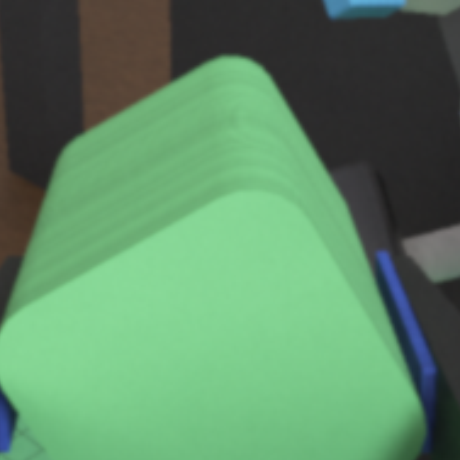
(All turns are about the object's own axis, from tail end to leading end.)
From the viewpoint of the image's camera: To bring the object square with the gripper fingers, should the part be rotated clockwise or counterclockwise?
clockwise
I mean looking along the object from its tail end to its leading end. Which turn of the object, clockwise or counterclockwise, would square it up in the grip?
clockwise
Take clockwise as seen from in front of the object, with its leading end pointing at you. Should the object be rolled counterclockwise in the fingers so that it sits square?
yes
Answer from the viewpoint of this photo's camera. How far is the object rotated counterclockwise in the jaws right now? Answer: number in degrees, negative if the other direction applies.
30.7
